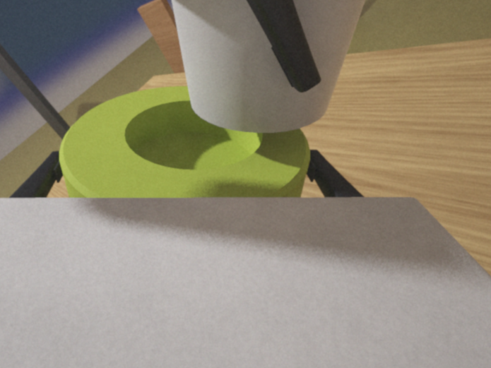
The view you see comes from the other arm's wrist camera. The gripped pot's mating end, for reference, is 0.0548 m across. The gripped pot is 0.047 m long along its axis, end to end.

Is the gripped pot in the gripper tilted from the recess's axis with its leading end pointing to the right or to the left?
Right
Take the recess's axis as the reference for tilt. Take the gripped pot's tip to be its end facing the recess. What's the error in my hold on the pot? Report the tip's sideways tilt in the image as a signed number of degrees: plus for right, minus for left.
3°
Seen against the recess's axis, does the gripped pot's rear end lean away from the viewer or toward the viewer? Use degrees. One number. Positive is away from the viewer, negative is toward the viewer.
-1
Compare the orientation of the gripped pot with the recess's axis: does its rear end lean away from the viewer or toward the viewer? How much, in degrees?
Toward, 1°
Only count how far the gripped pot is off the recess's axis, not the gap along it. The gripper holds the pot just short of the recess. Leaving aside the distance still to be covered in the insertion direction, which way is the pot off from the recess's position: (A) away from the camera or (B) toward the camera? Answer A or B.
A
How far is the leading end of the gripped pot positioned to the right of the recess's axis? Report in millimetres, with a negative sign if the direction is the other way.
25.9
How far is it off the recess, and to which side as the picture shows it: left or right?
25.9 mm to the right
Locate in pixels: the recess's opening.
(192, 128)
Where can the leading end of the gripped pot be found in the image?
(256, 98)
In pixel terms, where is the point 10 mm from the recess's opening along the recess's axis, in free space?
(192, 108)
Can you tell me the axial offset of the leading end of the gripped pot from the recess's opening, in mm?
13.0 mm
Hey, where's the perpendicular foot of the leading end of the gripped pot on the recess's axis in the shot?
(193, 101)
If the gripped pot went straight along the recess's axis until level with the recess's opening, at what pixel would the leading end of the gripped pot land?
(252, 125)
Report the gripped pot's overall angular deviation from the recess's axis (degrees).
3°
